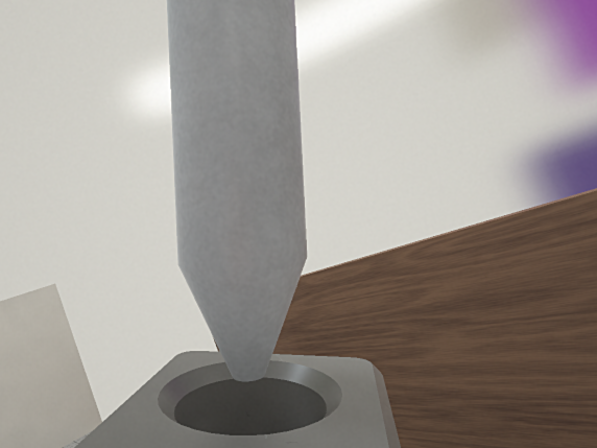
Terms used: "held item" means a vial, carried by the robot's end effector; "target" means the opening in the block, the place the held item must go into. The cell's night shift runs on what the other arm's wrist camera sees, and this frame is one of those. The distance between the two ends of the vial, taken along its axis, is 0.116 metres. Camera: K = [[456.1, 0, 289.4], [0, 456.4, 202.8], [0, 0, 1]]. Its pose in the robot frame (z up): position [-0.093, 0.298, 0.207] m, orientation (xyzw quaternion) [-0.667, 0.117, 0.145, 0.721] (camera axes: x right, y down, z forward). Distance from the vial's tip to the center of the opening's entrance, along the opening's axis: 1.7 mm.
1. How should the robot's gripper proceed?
Tilt the vial's rear end 3° right, pivoting on its tip. Then push it straight in.
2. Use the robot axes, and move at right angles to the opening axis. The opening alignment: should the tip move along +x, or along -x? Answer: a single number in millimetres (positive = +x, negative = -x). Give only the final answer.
0
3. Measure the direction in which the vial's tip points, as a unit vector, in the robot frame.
[-0.32, 0.05, -0.95]
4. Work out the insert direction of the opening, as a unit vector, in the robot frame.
[-0.37, 0.06, -0.93]
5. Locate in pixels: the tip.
(248, 375)
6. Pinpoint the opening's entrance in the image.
(251, 390)
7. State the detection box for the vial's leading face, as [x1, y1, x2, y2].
[232, 370, 264, 381]
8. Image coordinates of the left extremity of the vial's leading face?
(232, 376)
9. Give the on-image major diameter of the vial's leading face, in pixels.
32 px
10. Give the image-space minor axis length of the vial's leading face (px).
11 px
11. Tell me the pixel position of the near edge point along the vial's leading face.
(248, 381)
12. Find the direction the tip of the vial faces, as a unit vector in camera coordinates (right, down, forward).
[0.05, 1.00, -0.02]
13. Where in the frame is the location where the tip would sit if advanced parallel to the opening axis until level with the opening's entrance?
(248, 388)
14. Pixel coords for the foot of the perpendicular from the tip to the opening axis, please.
(251, 377)
